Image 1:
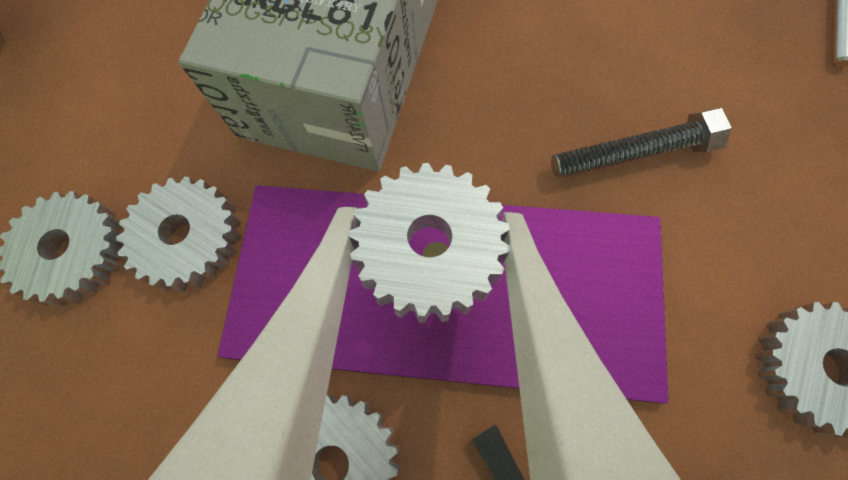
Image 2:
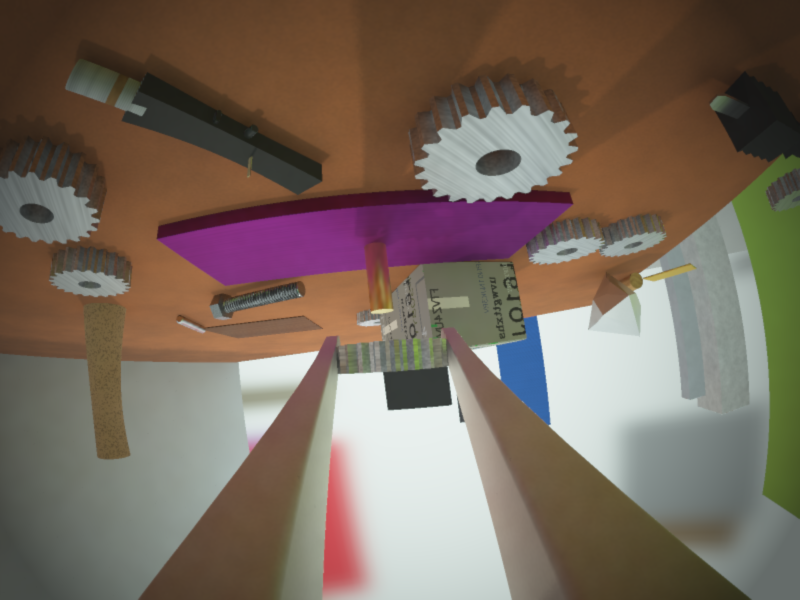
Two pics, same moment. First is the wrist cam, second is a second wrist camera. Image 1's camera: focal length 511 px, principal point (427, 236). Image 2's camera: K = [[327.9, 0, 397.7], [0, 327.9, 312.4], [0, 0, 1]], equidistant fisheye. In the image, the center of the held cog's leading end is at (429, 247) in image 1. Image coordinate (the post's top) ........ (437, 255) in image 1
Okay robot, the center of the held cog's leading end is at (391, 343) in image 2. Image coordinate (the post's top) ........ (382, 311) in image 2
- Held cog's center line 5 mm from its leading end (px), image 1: (429, 240)
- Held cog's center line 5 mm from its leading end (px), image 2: (392, 359)
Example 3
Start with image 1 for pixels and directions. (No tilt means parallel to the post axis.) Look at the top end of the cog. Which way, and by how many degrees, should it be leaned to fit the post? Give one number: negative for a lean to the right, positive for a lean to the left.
+3°
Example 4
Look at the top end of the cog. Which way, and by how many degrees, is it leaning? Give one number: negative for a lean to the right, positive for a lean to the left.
-3°
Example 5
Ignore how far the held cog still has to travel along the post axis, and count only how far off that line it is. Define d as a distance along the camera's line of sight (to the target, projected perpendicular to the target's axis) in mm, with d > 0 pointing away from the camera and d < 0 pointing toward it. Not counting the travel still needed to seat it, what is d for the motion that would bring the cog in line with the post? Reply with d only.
1
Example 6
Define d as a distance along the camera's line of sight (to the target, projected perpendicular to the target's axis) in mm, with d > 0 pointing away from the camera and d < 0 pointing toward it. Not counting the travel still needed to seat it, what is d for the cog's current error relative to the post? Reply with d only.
-1
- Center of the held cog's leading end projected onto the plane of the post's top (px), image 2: (387, 310)
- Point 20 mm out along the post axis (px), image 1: (435, 230)
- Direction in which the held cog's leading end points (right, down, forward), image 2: [-0.08, -0.98, 0.16]
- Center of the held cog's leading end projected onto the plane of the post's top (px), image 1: (430, 260)
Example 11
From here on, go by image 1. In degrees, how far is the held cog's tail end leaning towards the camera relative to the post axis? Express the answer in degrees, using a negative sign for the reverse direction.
0
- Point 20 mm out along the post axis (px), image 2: (389, 371)
